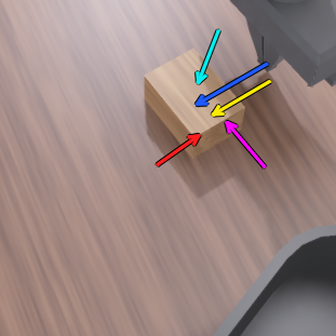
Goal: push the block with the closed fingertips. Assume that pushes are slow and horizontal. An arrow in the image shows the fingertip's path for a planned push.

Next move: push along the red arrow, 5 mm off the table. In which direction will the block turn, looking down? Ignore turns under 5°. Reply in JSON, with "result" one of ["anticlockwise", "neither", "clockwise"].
{"result": "anticlockwise"}
